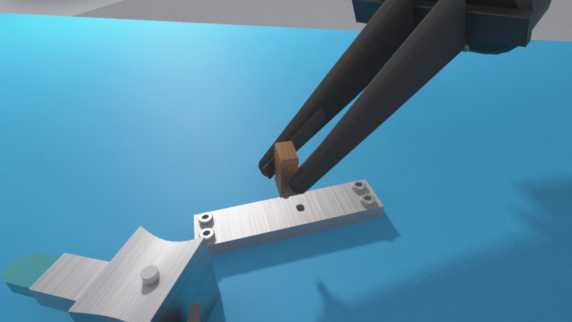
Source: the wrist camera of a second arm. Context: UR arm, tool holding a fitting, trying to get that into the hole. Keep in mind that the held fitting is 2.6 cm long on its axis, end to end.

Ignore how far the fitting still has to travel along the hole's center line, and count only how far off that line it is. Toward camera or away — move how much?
4 mm away from the camera.
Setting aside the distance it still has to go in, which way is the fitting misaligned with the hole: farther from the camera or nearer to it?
Nearer
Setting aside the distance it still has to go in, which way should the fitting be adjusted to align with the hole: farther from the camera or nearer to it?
Farther
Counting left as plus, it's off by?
6 mm
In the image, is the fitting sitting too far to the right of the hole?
No
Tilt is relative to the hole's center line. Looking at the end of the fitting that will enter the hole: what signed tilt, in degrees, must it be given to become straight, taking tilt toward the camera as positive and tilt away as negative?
7°
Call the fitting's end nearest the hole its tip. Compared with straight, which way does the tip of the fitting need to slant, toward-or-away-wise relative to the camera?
Toward the camera
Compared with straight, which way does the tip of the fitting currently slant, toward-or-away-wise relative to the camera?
Away from the camera
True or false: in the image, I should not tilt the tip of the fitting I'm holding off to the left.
True
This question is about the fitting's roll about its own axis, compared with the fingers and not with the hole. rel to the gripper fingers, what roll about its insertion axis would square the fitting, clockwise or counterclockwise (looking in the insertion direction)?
counterclockwise
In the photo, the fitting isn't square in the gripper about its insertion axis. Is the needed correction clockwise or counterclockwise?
Counterclockwise
